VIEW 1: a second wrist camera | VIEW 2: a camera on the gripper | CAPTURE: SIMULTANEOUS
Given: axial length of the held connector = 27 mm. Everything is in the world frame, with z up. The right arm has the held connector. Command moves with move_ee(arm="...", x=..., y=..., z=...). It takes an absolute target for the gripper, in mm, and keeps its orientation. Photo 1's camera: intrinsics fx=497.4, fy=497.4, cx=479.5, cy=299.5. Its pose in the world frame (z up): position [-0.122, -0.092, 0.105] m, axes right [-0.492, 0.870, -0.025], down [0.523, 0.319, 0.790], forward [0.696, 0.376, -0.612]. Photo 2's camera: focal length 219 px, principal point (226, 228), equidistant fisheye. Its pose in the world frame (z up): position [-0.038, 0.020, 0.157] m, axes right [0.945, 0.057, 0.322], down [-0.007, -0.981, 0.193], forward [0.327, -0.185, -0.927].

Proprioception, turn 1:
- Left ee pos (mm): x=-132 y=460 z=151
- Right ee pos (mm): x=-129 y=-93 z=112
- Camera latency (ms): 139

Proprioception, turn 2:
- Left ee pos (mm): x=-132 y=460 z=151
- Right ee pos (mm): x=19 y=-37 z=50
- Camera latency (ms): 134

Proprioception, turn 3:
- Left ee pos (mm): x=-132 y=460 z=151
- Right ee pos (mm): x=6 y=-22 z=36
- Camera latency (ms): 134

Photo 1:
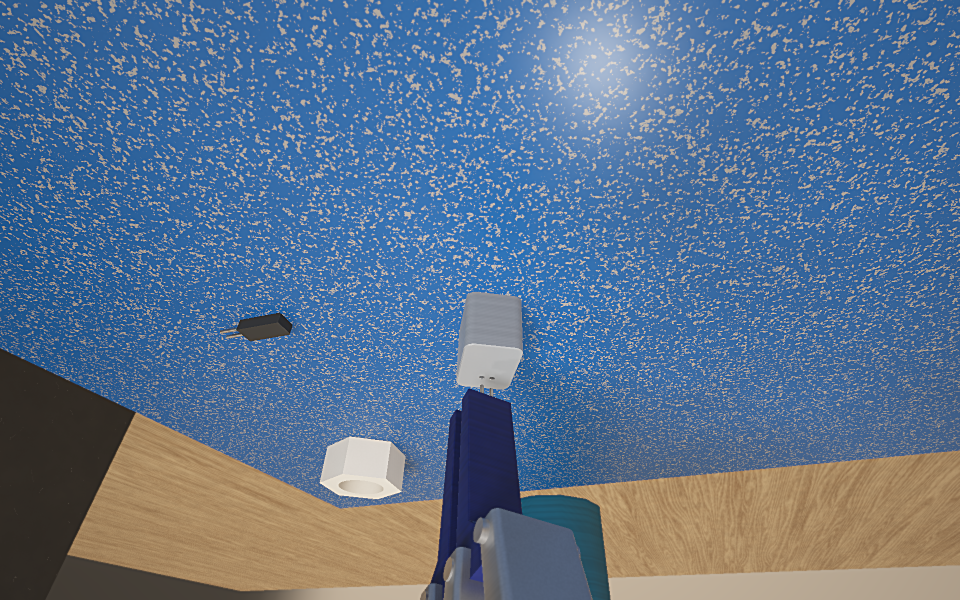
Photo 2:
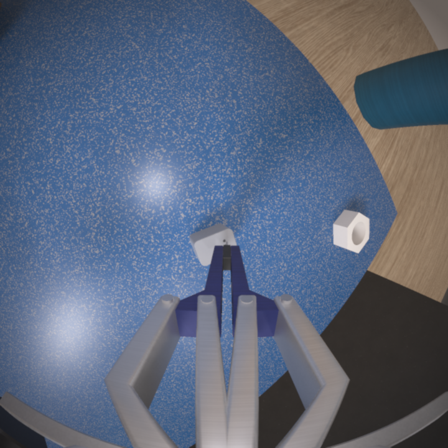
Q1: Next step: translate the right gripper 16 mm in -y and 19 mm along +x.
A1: move_ee(arm="right", x=25, y=-38, z=36)

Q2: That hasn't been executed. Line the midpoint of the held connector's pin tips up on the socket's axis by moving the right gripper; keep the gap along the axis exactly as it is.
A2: move_ee(arm="right", x=6, y=-22, z=36)

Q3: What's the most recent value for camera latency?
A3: 134 ms

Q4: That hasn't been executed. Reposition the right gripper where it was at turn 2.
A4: move_ee(arm="right", x=19, y=-37, z=50)
